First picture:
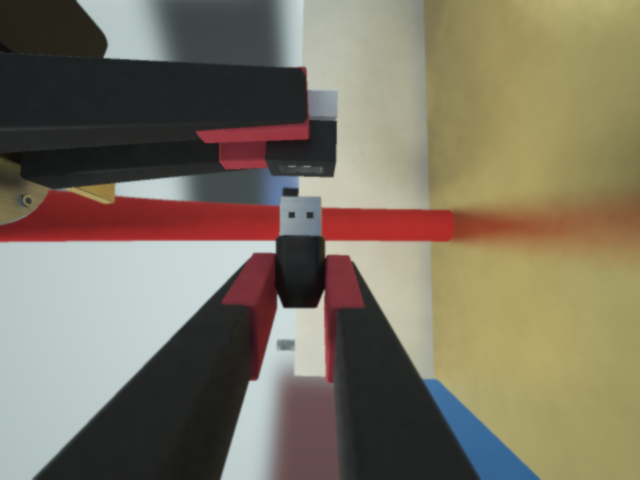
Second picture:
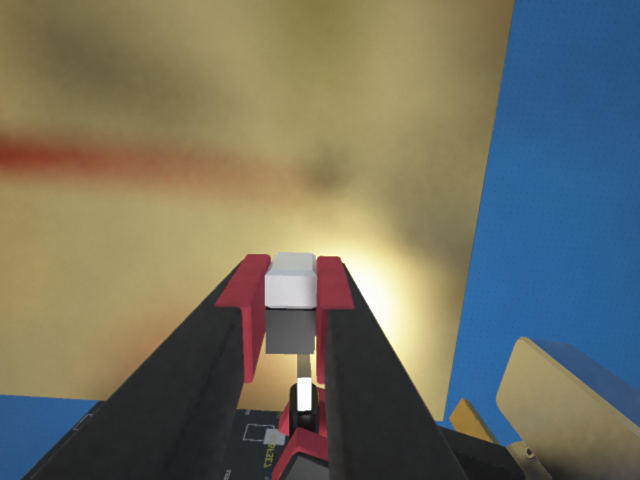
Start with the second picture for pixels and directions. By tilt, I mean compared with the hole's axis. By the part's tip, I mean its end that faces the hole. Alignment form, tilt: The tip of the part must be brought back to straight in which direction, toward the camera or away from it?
The tip must be brought back 2° away from the camera.

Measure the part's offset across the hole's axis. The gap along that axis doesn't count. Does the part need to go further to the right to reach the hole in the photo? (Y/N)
N

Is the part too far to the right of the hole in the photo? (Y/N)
Y

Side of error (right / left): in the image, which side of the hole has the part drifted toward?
Right

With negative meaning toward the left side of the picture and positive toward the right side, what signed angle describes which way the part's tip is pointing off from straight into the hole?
-2°

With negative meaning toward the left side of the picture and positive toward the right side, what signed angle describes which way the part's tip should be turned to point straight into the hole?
+2°

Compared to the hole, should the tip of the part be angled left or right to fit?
Right.
